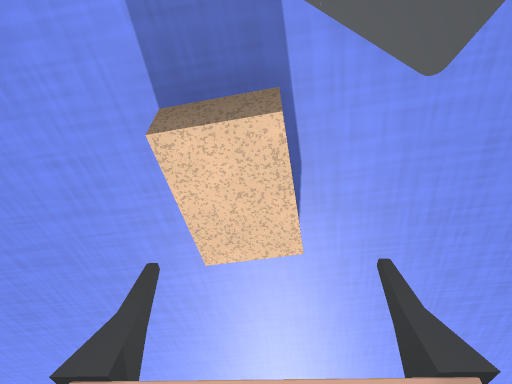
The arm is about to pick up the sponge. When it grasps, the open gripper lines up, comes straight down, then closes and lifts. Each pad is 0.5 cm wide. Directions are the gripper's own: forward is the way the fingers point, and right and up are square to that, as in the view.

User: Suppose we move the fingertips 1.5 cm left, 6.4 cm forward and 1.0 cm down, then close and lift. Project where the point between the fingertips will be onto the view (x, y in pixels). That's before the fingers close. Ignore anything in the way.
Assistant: (240, 189)

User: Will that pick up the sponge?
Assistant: Yes.
